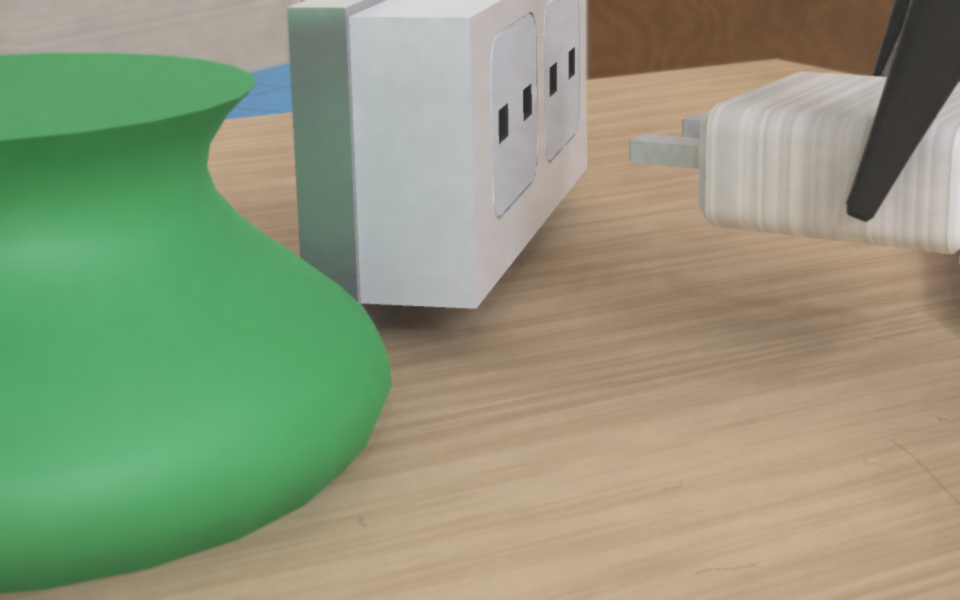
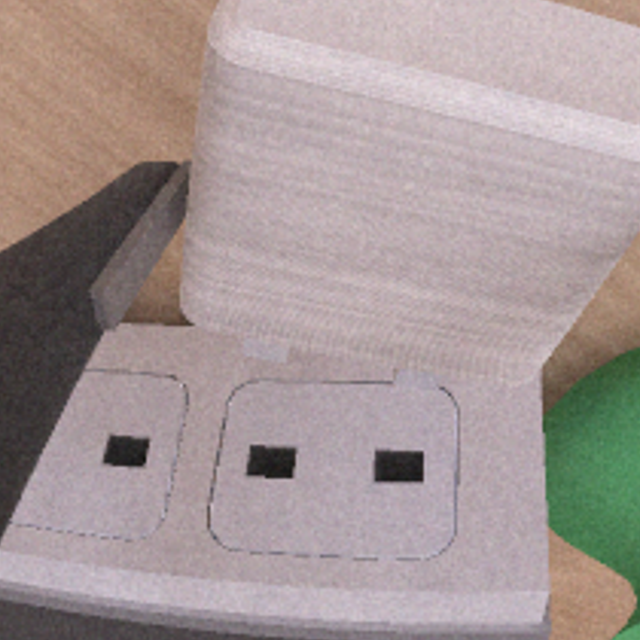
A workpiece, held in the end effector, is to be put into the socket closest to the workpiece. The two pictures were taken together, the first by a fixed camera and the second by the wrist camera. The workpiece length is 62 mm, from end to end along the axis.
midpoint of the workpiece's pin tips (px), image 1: (662, 136)
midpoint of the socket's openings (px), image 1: (515, 112)
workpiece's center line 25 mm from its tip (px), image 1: (792, 148)
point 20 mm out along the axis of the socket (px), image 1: (621, 114)
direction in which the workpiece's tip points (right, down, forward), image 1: [-0.86, -0.13, 0.50]
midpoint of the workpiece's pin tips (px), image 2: (339, 364)
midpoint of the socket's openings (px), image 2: (334, 464)
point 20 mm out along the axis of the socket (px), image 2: (315, 408)
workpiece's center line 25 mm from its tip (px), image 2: (378, 262)
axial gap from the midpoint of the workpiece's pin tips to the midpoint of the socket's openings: 28 mm
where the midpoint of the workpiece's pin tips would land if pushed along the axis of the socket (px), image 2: (361, 449)
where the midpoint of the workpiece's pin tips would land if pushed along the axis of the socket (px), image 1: (511, 133)

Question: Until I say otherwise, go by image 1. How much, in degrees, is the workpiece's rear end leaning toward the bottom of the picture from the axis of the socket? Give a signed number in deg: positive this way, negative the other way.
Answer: +3

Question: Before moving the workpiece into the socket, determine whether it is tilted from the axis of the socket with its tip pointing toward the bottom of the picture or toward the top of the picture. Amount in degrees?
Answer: 3 degrees up

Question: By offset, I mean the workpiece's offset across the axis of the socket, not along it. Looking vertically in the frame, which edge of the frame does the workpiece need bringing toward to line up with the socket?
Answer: The top edge

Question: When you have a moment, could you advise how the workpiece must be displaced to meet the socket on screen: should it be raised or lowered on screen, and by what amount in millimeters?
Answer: Raised, 4 mm

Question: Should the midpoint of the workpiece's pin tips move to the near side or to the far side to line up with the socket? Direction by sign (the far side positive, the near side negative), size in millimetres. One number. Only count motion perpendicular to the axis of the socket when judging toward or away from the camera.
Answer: +4

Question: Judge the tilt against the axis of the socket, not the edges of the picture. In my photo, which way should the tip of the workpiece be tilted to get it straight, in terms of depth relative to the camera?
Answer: Toward the camera

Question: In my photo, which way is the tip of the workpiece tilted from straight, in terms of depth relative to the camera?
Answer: Away from the camera

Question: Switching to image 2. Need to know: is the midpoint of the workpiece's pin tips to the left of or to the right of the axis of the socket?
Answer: right

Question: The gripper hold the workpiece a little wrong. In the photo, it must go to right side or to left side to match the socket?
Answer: Left side
